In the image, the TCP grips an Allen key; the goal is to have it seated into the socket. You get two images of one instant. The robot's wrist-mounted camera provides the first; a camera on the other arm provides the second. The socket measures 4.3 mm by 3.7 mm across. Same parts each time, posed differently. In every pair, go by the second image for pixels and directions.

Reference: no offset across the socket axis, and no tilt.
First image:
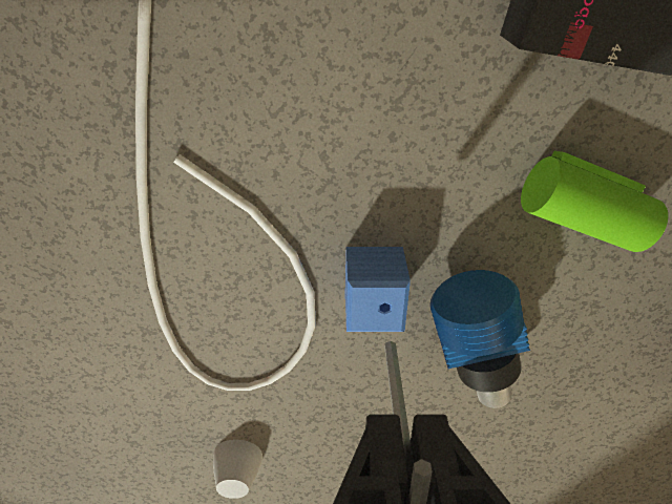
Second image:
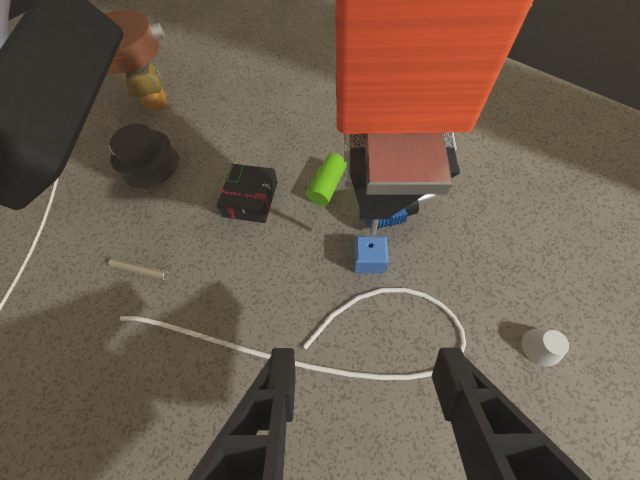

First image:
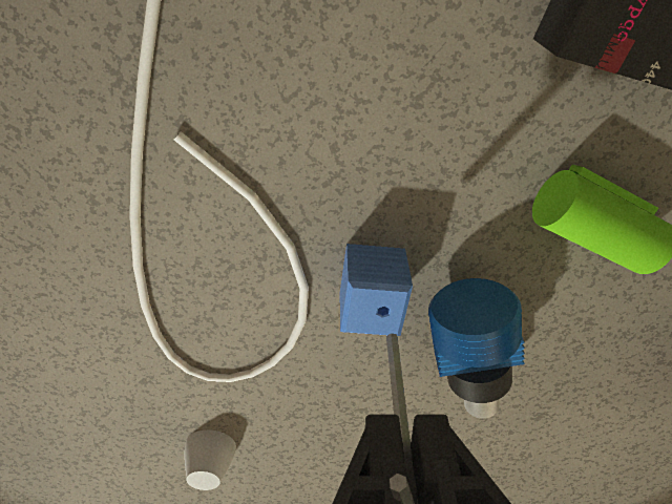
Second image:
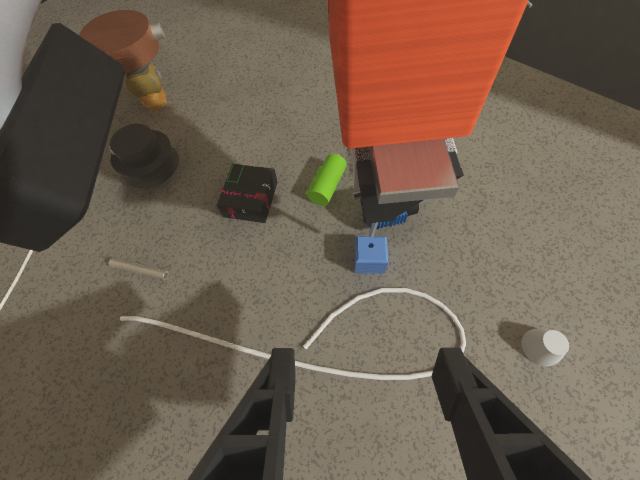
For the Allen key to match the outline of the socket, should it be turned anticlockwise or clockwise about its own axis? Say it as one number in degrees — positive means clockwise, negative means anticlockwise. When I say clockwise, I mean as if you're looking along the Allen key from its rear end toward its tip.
20

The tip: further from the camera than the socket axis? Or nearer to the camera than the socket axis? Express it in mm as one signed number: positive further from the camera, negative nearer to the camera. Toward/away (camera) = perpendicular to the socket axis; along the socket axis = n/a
1.3

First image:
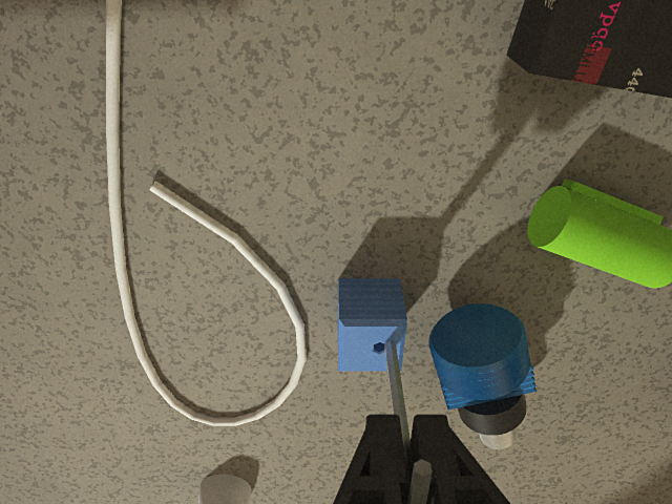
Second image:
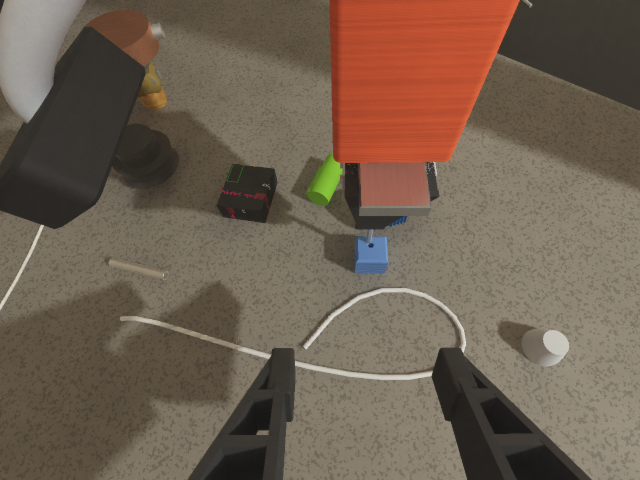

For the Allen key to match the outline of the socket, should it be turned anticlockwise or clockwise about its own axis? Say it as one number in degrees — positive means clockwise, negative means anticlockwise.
0

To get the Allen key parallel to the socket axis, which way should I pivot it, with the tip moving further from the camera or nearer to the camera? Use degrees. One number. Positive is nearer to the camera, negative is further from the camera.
0

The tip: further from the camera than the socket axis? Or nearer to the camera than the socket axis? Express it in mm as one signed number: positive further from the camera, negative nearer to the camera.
2.7
